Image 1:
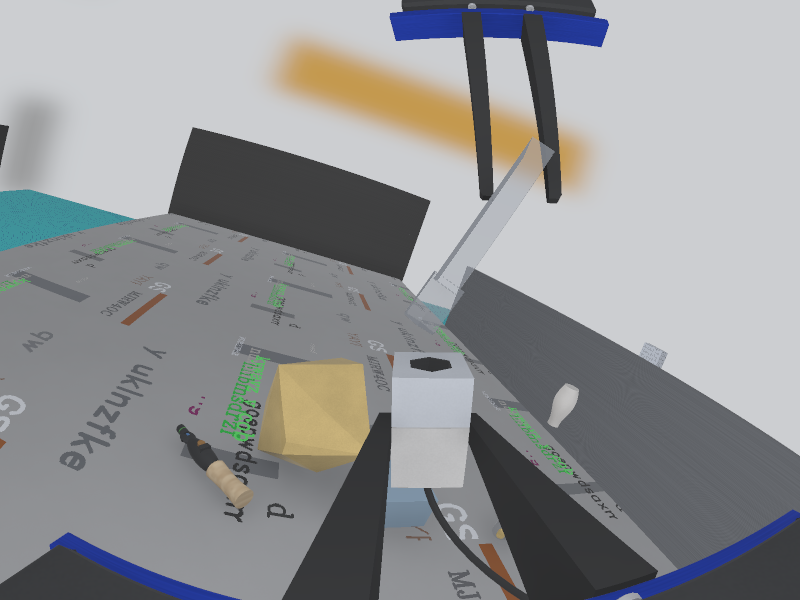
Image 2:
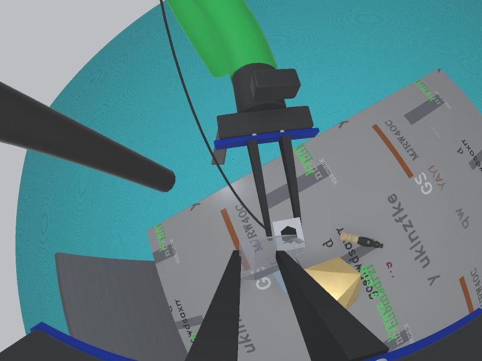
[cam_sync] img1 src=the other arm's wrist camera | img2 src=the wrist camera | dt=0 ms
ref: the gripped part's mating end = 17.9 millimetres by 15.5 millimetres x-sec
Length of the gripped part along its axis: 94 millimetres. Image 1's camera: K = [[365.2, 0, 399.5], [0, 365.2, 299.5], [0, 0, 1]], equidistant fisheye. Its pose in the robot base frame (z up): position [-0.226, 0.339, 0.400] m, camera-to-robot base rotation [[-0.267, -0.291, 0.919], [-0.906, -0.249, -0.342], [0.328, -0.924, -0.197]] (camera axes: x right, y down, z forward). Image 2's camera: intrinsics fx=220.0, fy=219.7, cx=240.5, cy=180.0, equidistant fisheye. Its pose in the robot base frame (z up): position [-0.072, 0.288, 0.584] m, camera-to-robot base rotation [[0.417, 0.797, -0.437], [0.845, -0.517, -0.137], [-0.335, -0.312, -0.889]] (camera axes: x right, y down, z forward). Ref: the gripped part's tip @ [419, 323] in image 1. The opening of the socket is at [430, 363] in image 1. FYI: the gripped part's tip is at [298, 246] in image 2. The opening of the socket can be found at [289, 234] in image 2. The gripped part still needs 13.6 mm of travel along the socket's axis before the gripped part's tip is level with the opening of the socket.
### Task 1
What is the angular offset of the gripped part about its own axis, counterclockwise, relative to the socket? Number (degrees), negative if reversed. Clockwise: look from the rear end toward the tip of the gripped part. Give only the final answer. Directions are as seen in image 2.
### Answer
-11
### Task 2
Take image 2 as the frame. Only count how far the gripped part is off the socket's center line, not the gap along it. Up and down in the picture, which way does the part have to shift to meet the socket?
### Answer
Up
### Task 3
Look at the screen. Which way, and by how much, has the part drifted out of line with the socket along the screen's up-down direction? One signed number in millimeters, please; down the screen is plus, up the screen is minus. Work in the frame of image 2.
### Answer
+13 mm
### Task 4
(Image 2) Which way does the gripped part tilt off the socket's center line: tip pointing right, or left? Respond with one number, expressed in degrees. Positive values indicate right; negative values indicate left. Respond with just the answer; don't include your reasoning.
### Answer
33
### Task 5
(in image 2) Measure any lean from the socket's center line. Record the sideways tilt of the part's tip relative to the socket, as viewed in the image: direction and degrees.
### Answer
Right, 33°
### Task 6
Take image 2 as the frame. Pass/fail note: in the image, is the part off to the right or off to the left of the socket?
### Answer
Off to the right
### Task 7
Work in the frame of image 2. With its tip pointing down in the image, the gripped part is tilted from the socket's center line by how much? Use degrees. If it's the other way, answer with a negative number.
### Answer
-6
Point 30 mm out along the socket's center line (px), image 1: [433, 290]
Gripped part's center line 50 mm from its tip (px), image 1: [486, 230]
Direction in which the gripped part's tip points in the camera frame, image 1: [-0.58, 0.81, 0.11]
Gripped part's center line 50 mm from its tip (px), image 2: [277, 252]
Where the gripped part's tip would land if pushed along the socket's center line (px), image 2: [295, 246]
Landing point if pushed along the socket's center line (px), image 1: [418, 353]
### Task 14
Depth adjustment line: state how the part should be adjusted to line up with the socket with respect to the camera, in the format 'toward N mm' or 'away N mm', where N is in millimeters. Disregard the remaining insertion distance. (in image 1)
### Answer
toward 14 mm
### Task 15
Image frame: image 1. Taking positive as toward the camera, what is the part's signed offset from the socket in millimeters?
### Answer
-14 mm
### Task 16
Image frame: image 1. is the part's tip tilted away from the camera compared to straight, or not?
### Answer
no
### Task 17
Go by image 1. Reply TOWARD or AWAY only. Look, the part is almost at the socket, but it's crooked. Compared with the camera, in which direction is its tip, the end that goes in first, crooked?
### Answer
TOWARD
